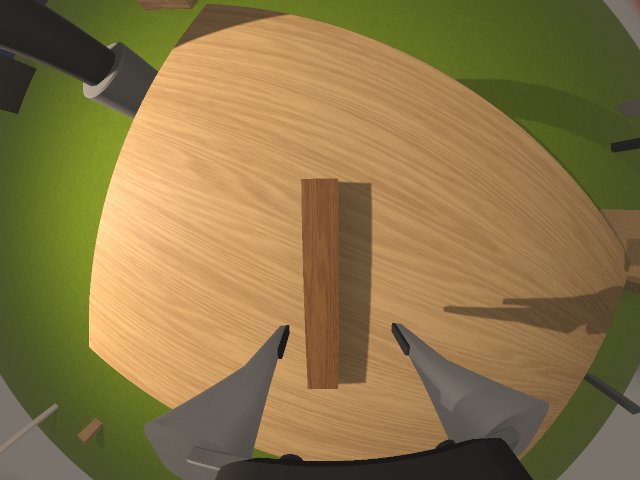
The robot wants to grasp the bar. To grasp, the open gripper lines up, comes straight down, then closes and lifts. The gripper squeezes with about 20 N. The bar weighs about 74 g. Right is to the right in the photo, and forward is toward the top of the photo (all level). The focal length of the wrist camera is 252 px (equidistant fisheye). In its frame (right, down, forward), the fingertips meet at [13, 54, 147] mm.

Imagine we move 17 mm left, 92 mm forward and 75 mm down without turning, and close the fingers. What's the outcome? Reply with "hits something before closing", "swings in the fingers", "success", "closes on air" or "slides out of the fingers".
success

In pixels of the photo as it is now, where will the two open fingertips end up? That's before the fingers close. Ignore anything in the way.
[280, 188] and [353, 188]

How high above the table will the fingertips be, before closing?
12 mm

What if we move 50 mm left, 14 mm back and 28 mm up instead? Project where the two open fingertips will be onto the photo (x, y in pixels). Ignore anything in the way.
[200, 363] and [309, 373]

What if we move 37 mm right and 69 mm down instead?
[342, 294] and [410, 292]

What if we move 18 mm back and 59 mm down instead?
[299, 318] and [372, 317]

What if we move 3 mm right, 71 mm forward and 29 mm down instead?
[297, 211] and [389, 211]

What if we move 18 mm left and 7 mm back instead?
[261, 337] and [362, 338]

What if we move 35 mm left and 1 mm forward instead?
[235, 324] and [335, 327]

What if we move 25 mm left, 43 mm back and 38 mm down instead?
[267, 354] and [344, 355]

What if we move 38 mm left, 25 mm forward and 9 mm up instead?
[222, 292] and [331, 294]
